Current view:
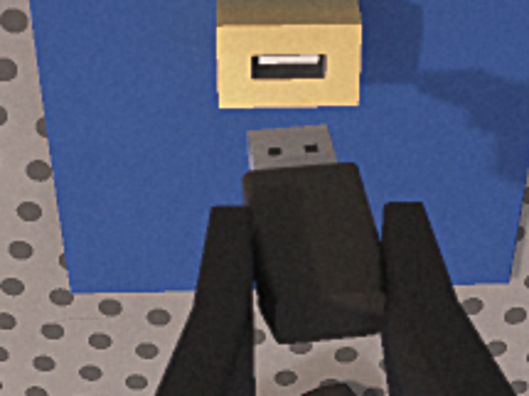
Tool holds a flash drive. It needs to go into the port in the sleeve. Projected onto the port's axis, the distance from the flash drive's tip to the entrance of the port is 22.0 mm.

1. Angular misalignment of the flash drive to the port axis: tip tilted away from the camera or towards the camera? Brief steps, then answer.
If it were straight, the flash drive would be seen about 36° from end-on
It's seen about 39° from end-on
Its tail end leans 39 - 36 = 3° away from the camera, so its tip points towards the camera
Answer: Towards

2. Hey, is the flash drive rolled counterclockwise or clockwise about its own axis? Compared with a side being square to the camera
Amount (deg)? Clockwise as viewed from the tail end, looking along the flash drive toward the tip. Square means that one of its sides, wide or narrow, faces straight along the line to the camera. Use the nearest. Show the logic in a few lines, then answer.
Across its tip, its midline runs from (247, 141) to (327, 135)
Square to the camera, that would run from (247, 147) to (326, 129)
So it's rolled about 11° clockwise
Answer: Clockwise, 11°

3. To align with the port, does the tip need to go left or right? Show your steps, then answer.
Tip at (287, 138), port at (288, 66)
Gap along the axis ≈ 22.0 mm
Pushed straight in, it lands at (281, 60)
Its miss has a component of 6.6 px left
Scale that way ≈ 6.12 px/mm
Offset = 6.6 / 6.12 = 1.1 mm
Answer: Right

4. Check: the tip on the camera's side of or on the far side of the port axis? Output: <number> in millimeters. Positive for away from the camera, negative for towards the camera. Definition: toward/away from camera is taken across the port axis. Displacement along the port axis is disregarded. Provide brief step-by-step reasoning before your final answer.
Tip at (287, 138), port at (288, 66)
Gap along the axis ≈ 22.0 mm
Pushed straight in, it lands at (281, 60)
Its miss has a component of 7.3 px towards the camera
Scale that way ≈ 5.16 px/mm
Offset = 7.3 / 5.16 = 1.4 mm
Answer: -1.4

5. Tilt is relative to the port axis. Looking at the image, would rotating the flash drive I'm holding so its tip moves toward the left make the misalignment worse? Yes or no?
Yes

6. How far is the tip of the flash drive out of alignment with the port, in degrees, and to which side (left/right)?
6 degrees, left

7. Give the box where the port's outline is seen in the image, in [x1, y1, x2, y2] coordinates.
[250, 53, 327, 80]

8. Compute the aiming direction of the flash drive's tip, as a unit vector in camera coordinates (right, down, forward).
[-0.12, -0.66, 0.74]

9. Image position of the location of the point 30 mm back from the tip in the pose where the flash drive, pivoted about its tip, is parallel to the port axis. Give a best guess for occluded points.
(296, 274)

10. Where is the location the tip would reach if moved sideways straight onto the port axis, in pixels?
(295, 145)
